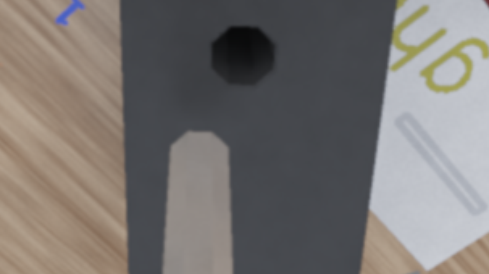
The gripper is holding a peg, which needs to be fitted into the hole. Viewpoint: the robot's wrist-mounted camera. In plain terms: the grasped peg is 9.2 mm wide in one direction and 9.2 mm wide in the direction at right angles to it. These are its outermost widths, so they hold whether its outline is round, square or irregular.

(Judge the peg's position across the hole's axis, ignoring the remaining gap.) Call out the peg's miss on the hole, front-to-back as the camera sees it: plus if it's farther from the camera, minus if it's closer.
+11 mm
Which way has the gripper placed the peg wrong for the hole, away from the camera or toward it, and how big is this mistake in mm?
Away from the camera, 11 mm.
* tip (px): (199, 157)
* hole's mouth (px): (242, 57)
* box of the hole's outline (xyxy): [211, 27, 274, 86]
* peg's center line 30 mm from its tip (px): (197, 265)
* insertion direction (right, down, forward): [0.00, -0.57, 0.82]
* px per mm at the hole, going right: 6.0
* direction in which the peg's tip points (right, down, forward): [0.00, -0.58, 0.82]
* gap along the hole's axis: 14 mm
